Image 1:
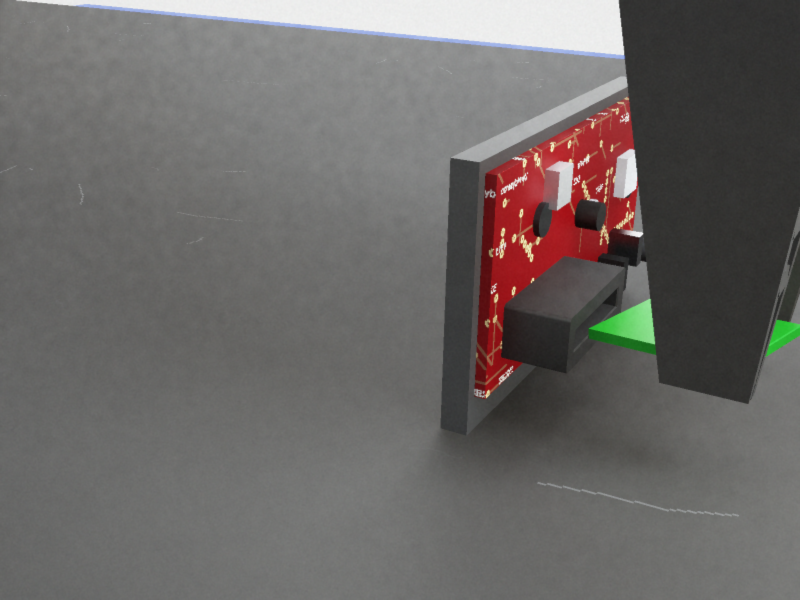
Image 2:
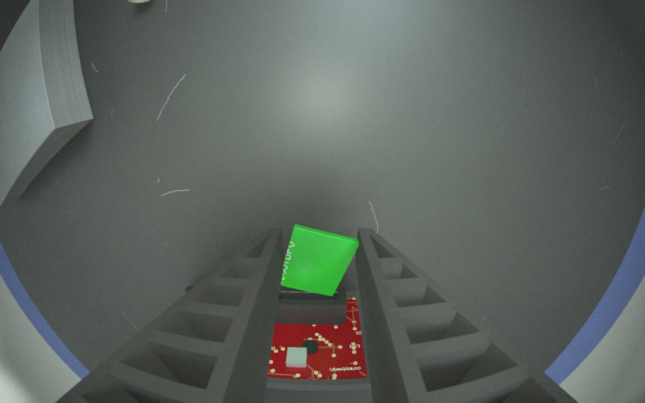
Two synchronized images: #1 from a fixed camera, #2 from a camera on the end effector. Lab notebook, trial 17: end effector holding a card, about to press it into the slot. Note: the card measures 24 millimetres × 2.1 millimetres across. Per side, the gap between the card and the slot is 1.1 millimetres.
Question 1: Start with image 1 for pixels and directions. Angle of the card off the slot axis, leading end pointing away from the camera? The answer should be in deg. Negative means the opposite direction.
+18
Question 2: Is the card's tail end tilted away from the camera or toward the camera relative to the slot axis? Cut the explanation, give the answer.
Toward
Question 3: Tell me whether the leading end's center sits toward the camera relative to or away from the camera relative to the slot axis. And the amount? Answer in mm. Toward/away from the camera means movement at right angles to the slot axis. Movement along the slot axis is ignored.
0.5 mm away
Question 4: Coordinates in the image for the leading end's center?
[623, 316]
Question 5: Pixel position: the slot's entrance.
[597, 317]
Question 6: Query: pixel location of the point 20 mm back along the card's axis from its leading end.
[711, 335]
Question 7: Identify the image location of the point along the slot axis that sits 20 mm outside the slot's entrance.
[694, 338]
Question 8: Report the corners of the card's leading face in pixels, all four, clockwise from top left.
[587, 328], [655, 295], [655, 304], [587, 338]
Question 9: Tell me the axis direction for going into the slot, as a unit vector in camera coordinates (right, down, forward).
[-0.88, -0.20, 0.44]
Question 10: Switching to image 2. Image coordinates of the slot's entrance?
[308, 295]
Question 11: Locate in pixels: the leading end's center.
[305, 289]
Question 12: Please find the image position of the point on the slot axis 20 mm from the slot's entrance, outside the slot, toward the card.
[306, 260]
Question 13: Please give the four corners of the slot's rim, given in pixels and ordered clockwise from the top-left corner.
[279, 291], [337, 292], [338, 299], [278, 298]
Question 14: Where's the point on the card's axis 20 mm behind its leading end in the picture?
[318, 257]
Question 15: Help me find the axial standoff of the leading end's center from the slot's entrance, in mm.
5.0
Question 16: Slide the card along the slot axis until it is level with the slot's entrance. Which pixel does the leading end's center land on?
[306, 297]
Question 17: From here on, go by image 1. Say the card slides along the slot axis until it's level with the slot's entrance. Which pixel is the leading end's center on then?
[599, 311]
